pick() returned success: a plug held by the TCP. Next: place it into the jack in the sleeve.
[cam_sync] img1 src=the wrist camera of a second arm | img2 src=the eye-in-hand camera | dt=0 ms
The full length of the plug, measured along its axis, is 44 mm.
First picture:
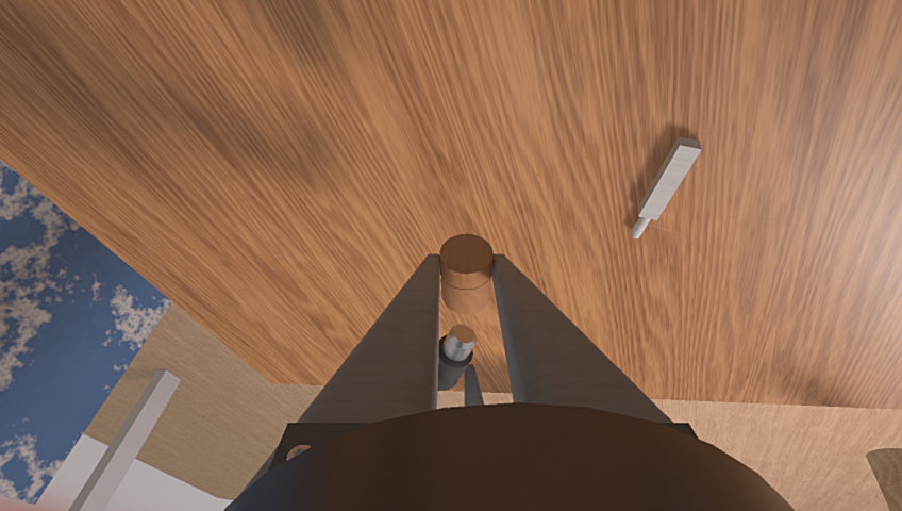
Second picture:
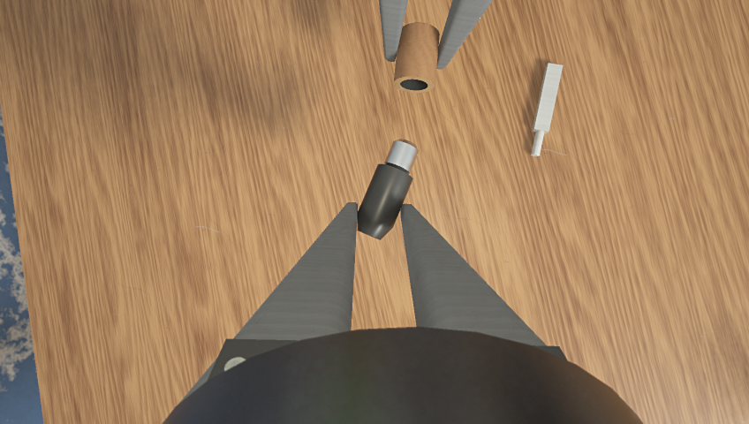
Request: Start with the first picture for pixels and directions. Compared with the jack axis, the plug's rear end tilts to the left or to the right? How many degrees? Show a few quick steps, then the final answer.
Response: Tip at (464, 334)
30 mm back along its center line: (445, 367)
If it were straight, that would be at (464, 368)
The difference has a component of 18.6 px to the left
At about 2.13 px/mm, that's 18.6 / 2.13 = 8.7 mm
Its rear end leans asin(8.7 / 30) = 17° that way, so its tip points to the right
Answer: left, 17°
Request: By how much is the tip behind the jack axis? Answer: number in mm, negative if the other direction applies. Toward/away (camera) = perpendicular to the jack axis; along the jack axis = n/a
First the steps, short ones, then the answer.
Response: The first picture: tip at (464, 334), jack at (465, 294)
The second picture: tip at (407, 143), jack at (414, 84)
Let g be the gap along the axis, d the offset away from the first picture's camera, and s the offset to the right in the first picture
s ≈ -0.5 mm
In the first picture it looks 16.9 mm out along the axis: 0.6 g - 0.8 d = 16.9
In the second picture it looks 24.6 mm out along the axis: 0.92 g + 0.38 d + 0.04 s = 24.6
Solving: g = 27.1 mm, d = -0.8 mm
Answer: -0.8
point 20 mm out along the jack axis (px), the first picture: (465, 323)
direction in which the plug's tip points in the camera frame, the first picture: [0.27, -0.62, -0.74]
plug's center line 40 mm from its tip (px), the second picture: (372, 226)
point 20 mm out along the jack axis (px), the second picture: (409, 128)
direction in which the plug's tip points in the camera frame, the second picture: [0.39, -0.92, 0.07]
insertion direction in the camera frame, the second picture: [0.10, -0.99, 0.06]
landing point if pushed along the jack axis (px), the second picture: (413, 84)
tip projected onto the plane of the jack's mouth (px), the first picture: (464, 296)
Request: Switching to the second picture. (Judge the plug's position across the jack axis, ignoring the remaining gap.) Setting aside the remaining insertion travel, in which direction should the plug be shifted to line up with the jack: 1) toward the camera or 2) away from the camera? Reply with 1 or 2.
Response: 2
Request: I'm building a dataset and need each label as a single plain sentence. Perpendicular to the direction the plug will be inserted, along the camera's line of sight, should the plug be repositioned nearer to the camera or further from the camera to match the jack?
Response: It should be repositioned further from the camera.
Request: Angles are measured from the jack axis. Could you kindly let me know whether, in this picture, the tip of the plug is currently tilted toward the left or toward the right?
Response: The tip is tilted toward the right.
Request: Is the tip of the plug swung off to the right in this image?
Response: Yes.
